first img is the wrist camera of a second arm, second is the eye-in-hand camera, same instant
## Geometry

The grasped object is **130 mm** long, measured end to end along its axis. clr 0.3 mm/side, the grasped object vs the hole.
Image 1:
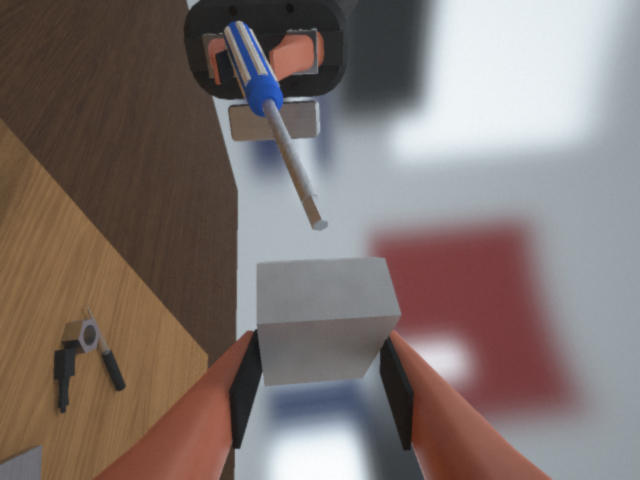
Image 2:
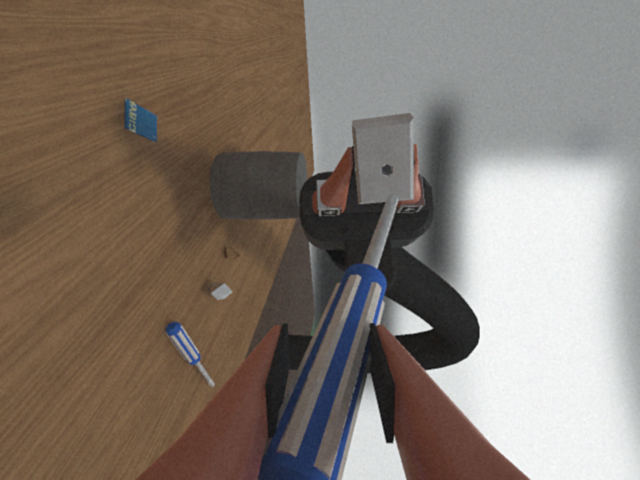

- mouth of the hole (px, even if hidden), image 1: (319,293)
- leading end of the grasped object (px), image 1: (321,225)
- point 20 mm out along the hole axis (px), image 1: (311,236)
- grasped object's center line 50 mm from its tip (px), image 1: (276,124)
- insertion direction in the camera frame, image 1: [0.10, 0.78, -0.61]
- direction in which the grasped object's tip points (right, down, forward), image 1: [0.31, 0.77, -0.57]
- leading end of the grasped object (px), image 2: (393,198)
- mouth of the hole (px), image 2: (386,170)
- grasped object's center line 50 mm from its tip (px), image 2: (373,254)
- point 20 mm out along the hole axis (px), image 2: (389,183)
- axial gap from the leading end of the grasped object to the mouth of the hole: 16.6 mm
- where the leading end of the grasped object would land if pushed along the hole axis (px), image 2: (390,186)
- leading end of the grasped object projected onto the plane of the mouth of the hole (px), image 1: (328,275)
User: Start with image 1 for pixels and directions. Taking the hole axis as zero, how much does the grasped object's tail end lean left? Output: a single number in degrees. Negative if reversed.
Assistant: +12
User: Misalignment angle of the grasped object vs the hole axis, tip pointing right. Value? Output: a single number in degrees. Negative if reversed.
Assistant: +12
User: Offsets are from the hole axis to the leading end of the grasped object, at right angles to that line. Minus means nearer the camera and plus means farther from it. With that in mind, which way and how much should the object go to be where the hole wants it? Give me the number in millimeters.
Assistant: +8.3 mm
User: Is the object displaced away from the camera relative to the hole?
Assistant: No
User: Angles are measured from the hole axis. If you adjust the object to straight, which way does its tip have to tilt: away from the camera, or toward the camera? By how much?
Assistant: Toward the camera, 3 degrees
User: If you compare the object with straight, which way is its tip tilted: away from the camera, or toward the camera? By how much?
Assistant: Away from the camera, 3 degrees
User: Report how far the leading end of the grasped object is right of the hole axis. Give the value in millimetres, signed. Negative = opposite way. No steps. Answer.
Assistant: +3.1
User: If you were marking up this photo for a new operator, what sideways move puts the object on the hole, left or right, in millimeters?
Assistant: Left, 3.1 mm
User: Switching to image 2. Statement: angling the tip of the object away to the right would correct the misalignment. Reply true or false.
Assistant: false
